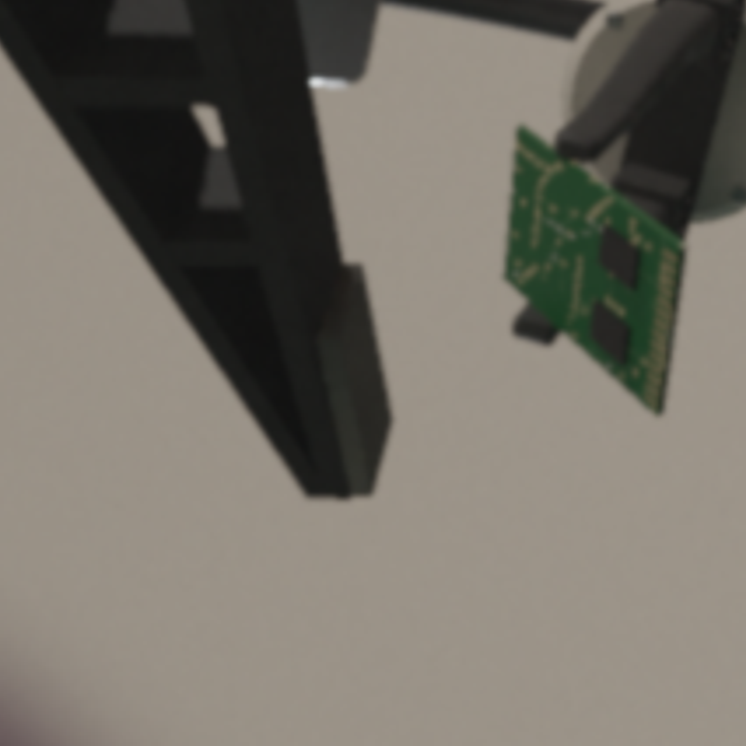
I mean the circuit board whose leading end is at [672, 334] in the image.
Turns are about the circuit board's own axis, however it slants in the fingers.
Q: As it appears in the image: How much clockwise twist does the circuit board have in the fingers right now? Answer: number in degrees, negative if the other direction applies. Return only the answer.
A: -9.1

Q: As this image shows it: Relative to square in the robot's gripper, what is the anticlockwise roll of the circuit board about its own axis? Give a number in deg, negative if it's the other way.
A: 9.1

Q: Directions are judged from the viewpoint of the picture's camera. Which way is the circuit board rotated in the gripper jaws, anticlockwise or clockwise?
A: Anticlockwise
